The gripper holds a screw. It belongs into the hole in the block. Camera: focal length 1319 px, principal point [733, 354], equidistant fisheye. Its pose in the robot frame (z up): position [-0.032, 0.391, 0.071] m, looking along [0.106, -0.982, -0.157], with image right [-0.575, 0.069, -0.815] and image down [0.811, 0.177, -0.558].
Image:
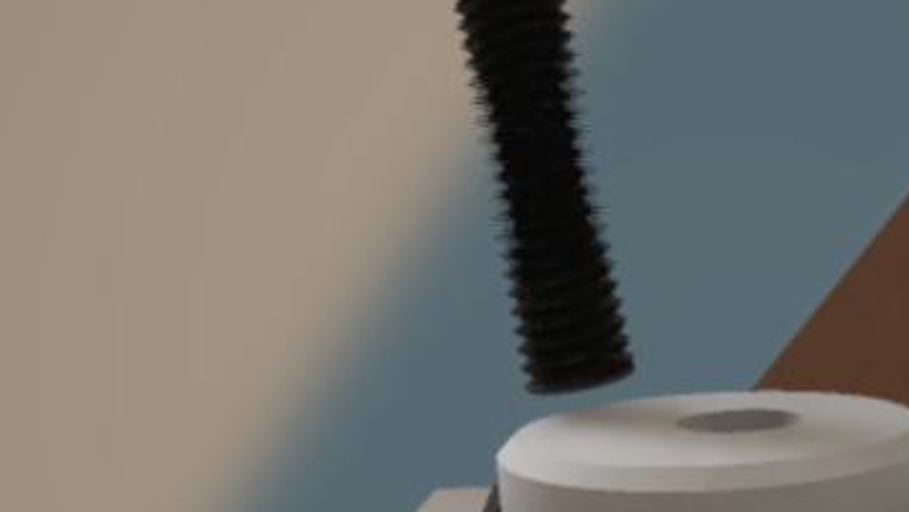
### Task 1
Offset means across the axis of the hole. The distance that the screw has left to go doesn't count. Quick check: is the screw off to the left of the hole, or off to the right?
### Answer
It's off to the left.
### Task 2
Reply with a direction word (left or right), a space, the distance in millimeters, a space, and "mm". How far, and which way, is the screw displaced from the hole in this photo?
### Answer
left 20 mm
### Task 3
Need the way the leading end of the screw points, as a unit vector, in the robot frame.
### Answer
[0.71, 0.02, -0.71]
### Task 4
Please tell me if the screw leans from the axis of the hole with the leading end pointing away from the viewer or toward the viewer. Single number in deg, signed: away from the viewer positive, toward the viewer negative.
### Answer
2.2
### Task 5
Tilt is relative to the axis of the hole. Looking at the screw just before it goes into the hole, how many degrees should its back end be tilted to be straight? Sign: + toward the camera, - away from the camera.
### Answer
-2.2°
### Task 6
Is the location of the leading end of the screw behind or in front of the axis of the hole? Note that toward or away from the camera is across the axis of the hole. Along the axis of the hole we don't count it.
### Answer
Behind
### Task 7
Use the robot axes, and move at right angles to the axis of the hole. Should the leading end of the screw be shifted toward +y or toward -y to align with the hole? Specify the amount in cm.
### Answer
+y, 1.3 cm
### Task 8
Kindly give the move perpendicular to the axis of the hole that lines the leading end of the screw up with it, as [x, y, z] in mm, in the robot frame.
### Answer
[-13.1, 12.7, -15.8]
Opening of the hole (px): [738, 420]
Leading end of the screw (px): [581, 381]
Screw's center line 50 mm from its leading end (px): [513, 18]
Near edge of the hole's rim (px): [743, 432]
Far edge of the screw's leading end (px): [583, 372]
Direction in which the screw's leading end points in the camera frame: [0.17, 0.97, 0.17]
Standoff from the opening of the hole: 0.4 cm
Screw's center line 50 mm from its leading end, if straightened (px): [561, 14]
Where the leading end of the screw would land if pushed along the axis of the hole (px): [583, 412]
